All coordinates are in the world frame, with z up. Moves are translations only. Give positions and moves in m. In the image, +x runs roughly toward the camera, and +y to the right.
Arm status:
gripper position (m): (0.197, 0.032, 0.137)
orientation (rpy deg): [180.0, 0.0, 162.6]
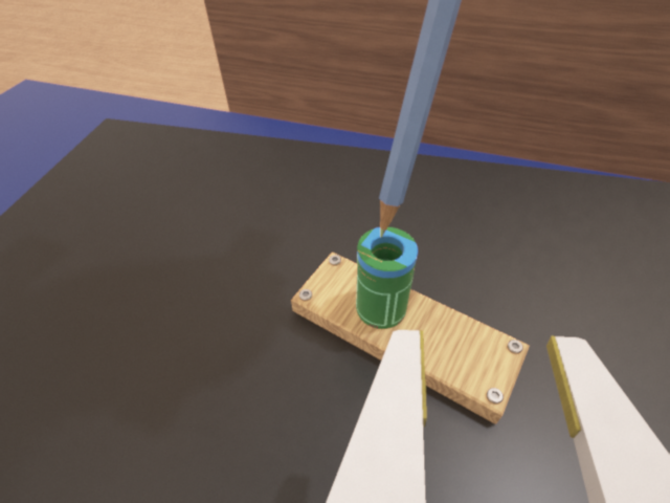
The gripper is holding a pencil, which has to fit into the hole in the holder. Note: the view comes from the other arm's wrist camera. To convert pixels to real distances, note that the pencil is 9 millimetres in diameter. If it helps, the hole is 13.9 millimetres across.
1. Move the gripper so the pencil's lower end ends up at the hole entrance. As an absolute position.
(0.193, 0.035, 0.126)
